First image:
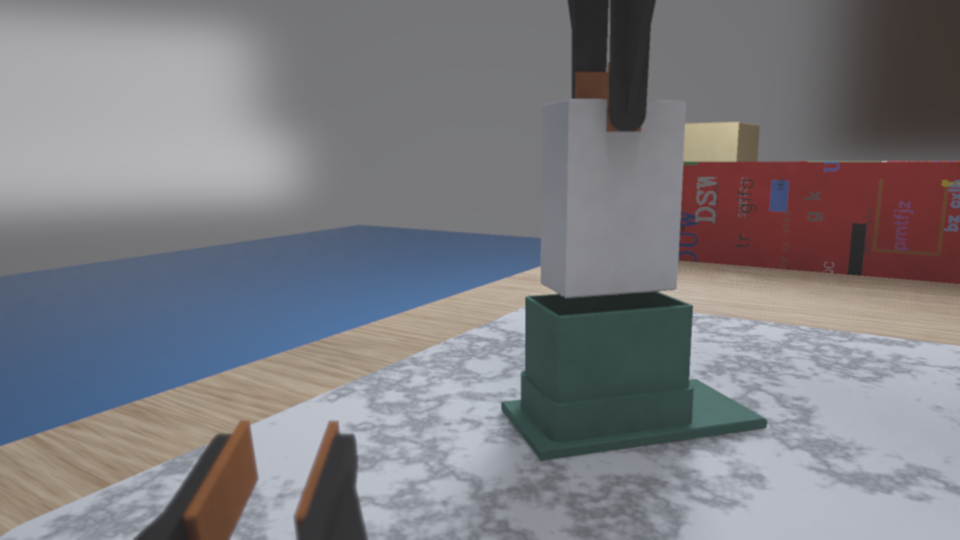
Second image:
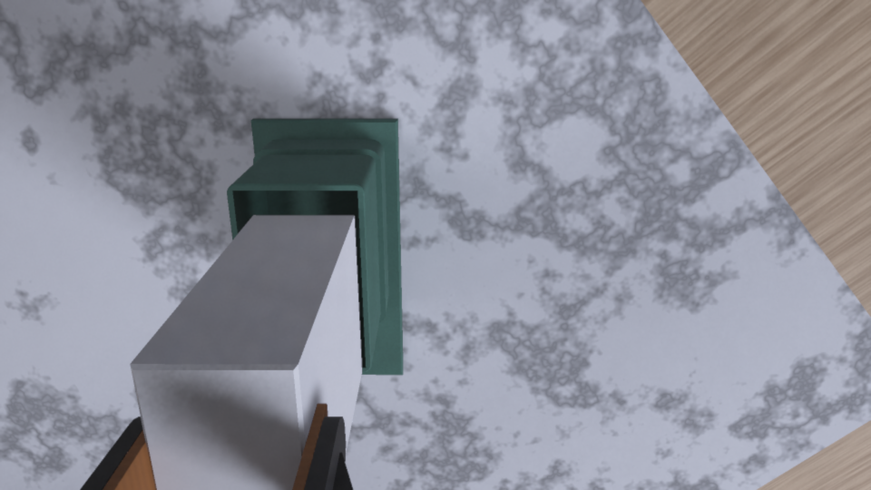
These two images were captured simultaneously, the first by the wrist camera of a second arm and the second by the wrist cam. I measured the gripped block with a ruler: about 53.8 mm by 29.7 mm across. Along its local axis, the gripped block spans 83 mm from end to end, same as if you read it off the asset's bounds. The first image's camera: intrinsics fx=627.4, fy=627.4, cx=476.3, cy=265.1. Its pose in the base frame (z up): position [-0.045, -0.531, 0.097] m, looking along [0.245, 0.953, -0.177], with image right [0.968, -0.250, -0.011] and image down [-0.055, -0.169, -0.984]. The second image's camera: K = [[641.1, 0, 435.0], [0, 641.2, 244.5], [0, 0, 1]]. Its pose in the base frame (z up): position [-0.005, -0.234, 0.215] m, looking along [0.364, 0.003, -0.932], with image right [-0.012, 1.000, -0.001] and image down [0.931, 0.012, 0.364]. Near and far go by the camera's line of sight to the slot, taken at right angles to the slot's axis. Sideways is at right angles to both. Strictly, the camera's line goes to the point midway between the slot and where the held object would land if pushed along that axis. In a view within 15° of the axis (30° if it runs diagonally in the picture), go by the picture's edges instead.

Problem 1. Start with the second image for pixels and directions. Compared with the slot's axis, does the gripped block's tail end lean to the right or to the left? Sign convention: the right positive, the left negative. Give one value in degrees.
0
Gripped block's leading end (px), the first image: [606, 287]
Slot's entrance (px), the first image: [606, 300]
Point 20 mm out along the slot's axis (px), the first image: [607, 257]
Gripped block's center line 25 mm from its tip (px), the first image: [608, 233]
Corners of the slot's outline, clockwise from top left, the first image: [528, 296], [645, 287], [689, 305], [559, 315]
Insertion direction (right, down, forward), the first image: [0.01, 0.98, 0.18]
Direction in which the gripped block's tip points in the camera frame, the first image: [0.01, 0.98, 0.18]
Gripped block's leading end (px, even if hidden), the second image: [310, 296]
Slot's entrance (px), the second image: [302, 284]
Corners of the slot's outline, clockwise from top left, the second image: [232, 190], [357, 190], [365, 367], [253, 367]
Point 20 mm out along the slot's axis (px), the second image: [289, 313]
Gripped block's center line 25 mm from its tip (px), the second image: [294, 336]
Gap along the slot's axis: 5.3 mm
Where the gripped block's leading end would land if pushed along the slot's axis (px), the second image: [313, 289]
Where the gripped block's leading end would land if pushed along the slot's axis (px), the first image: [606, 298]

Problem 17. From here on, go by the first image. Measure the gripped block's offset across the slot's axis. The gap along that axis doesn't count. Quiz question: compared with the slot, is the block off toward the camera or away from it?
Away from it
